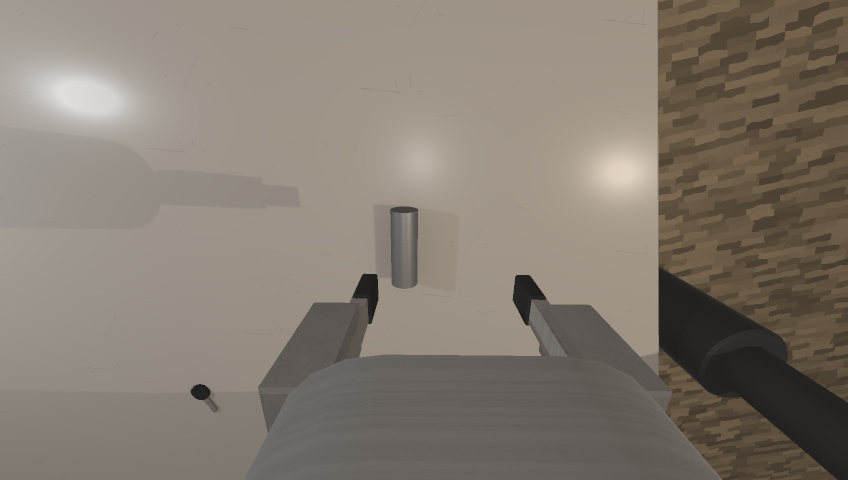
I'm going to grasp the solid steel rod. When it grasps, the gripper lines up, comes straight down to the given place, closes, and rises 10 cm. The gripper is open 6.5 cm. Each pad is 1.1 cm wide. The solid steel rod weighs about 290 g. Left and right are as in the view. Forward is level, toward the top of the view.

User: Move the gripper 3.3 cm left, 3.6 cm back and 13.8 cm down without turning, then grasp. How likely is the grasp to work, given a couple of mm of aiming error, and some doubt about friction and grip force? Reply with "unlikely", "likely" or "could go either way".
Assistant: could go either way

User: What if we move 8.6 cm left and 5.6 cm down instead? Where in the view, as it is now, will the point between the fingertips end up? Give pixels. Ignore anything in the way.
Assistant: [308, 246]

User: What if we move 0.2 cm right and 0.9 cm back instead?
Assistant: [449, 304]

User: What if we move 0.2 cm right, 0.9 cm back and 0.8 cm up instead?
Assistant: [450, 313]

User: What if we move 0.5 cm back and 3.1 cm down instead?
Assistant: [442, 269]

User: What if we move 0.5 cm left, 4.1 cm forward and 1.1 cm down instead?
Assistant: [436, 198]

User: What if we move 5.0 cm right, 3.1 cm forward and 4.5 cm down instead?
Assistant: [528, 204]

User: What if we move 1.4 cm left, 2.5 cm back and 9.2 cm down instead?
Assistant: [419, 260]

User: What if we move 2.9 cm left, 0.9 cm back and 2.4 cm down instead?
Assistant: [392, 282]
